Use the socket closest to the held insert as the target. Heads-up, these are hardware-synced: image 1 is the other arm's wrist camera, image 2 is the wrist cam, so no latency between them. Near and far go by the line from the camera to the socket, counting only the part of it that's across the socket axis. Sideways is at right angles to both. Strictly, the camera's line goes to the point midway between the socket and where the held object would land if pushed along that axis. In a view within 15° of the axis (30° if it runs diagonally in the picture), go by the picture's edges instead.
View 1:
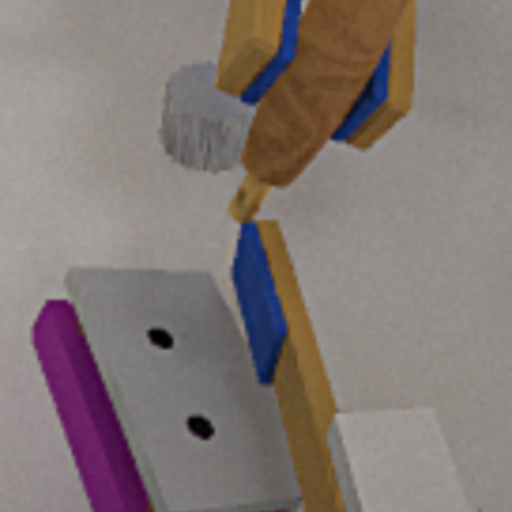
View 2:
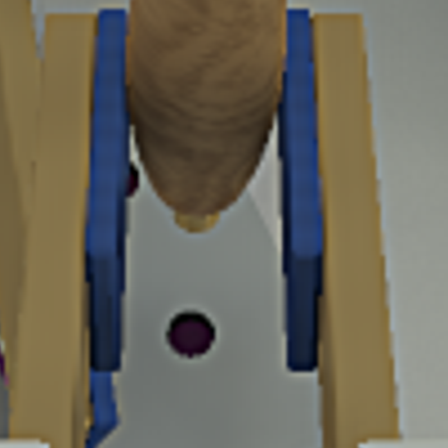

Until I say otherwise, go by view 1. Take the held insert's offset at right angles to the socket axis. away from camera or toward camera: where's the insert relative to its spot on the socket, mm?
toward camera, 1.7 mm

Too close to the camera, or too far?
Too close.
